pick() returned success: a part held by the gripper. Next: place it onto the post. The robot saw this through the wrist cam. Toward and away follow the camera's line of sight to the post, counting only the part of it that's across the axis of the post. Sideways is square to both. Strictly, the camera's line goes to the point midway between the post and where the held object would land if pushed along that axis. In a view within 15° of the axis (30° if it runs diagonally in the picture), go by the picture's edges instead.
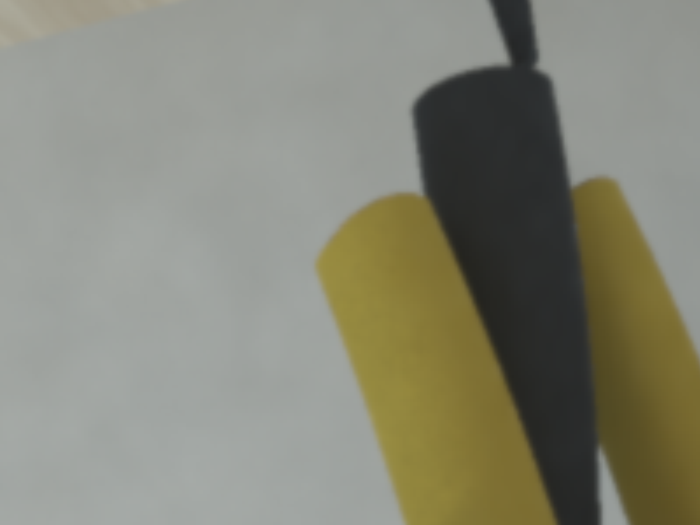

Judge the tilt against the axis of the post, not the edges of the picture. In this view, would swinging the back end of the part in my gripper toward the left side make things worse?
Yes
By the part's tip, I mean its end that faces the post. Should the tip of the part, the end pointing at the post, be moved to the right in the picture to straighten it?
No
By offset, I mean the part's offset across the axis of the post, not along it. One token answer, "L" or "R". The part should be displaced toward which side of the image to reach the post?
R
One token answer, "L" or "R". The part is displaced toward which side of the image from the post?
L
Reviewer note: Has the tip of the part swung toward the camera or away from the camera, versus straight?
The tip has swung 9° away from the camera.
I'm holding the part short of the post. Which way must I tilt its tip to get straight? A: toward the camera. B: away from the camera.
A
